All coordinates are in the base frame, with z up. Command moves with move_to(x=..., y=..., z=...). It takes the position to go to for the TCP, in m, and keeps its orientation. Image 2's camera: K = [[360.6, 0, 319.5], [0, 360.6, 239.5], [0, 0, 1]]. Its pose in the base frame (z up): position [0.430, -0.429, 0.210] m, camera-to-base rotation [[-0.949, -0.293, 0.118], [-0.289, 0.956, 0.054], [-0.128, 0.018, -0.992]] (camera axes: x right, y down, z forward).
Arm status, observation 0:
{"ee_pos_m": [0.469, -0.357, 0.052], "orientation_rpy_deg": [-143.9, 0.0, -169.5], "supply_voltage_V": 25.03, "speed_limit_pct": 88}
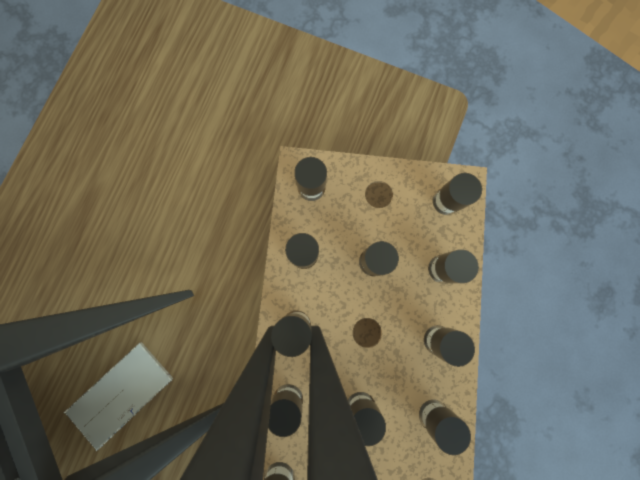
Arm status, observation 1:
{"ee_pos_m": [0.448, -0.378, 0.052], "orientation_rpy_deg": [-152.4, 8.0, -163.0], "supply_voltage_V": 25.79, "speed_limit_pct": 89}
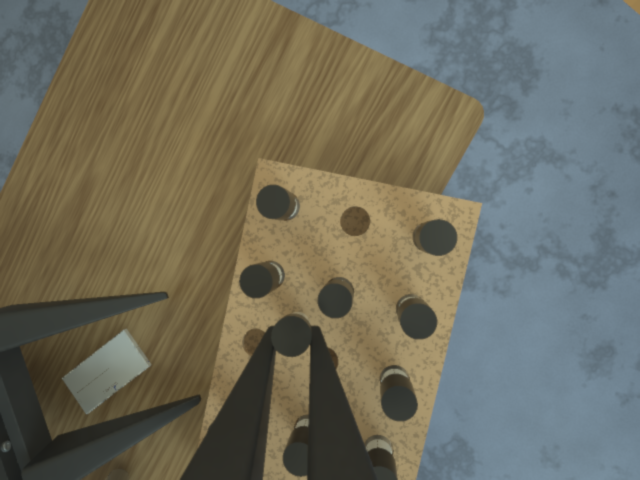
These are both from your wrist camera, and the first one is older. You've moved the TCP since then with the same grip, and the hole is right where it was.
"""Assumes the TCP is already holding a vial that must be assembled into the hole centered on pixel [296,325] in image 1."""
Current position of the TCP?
[0.448, -0.378, 0.052]

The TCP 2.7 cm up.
move_to(x=0.448, y=-0.378, z=0.079)

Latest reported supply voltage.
25.79 V

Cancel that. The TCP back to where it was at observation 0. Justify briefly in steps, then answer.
Now at [0.448, -0.378, 0.052]
Move by [0.021, 0.021, 0.000]
x: 0.448 + 0.021 = 0.469
y: -0.378 + 0.021 = -0.357
z: 0.052 + 0.000 = 0.052
Answer: move_to(x=0.469, y=-0.357, z=0.052)
